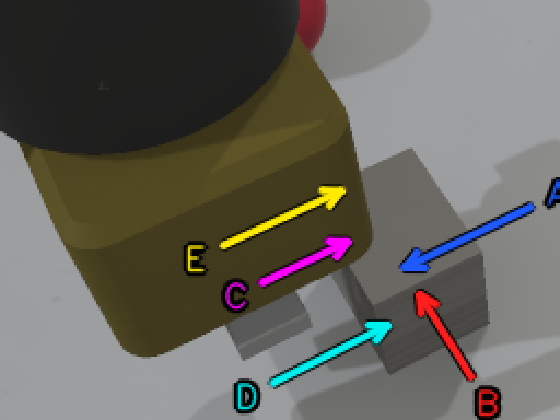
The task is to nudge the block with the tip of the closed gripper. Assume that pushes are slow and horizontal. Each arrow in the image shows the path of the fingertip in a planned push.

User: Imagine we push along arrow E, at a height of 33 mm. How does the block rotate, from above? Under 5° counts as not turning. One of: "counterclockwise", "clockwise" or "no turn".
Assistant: clockwise

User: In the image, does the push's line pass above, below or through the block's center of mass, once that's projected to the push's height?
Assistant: Above it

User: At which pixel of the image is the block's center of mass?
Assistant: (400, 260)

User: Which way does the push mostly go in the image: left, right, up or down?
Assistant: right

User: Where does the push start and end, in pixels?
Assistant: From (223, 245) to (341, 190)
